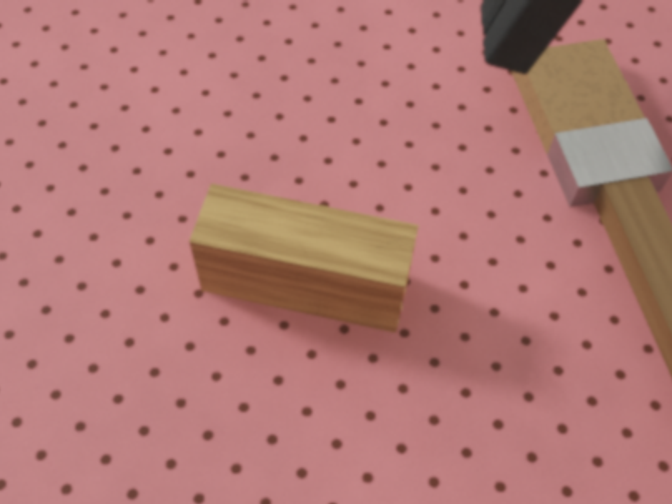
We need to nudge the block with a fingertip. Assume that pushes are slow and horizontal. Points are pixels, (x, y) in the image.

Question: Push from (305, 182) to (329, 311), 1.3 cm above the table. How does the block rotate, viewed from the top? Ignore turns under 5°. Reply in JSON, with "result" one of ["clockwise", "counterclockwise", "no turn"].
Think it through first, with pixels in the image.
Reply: In the image, it goes mostly down.
The center of mass is at (305, 259). Projected to the push's height, it's at (305, 264).
The push's line passes right of the center of mass.
Pushing down, right of the center of mass, turns it clockwise.
Answer: {"result": "clockwise"}
